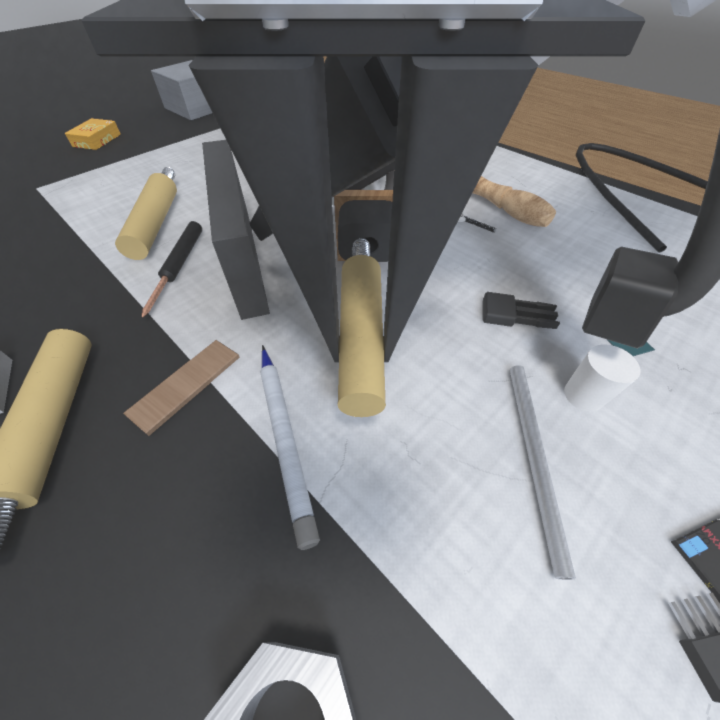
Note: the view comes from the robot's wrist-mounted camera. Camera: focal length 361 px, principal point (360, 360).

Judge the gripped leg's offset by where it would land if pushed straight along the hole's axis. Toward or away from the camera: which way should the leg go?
Away from the camera

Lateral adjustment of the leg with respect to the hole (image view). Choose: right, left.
Right

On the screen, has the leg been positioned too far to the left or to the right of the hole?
It has been positioned too far to the left.
